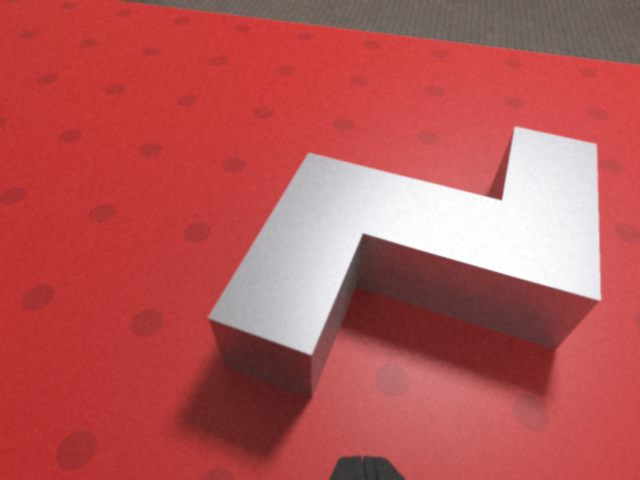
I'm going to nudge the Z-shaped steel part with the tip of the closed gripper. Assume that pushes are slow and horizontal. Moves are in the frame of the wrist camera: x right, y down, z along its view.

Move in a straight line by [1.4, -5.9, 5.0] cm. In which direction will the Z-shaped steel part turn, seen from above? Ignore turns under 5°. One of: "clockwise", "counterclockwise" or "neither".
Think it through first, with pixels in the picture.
The push goes from [362, 464] to [391, 207].
In the picture, it goes mostly up.
The center of mass is at [425, 246]. Projected to the push's height, it's at [427, 240].
The push's line passes left of the center of mass.
Pushing up, left of the center of mass, turns it clockwise.
Answer: clockwise
